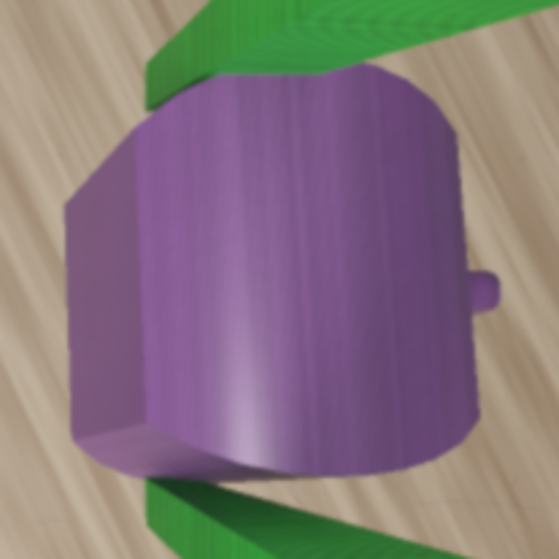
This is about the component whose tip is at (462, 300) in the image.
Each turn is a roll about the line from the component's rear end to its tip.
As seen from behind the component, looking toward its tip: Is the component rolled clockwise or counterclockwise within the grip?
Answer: Counterclockwise
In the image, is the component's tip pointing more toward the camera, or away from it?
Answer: Away
